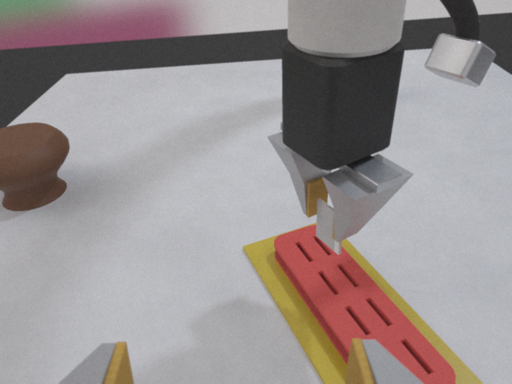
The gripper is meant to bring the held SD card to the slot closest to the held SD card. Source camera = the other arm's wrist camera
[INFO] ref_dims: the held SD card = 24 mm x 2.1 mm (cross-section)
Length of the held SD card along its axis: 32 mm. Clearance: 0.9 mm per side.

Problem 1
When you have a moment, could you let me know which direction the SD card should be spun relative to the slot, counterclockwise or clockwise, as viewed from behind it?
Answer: Clockwise
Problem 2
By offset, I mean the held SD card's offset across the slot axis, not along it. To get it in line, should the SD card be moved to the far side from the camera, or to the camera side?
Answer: To the far side from the camera, 4.5 mm.
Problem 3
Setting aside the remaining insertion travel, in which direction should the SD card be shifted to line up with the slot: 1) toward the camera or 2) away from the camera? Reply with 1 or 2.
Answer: 2
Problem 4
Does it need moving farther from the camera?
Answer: Yes.
